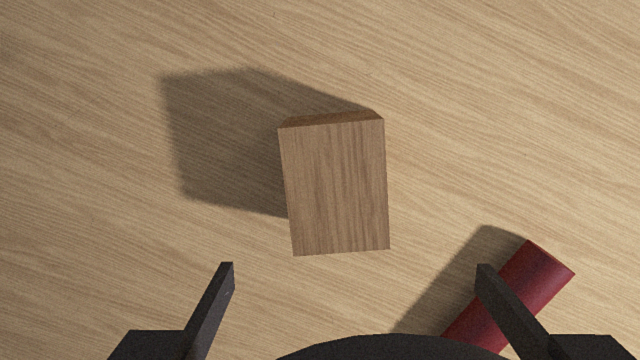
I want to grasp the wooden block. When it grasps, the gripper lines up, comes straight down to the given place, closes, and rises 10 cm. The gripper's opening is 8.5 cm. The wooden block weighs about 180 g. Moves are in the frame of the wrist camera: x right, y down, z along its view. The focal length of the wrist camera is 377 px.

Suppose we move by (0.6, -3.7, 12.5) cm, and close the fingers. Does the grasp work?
Yes

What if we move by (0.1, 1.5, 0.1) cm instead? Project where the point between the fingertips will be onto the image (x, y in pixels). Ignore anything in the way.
(355, 316)

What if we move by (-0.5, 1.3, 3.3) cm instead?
(336, 285)
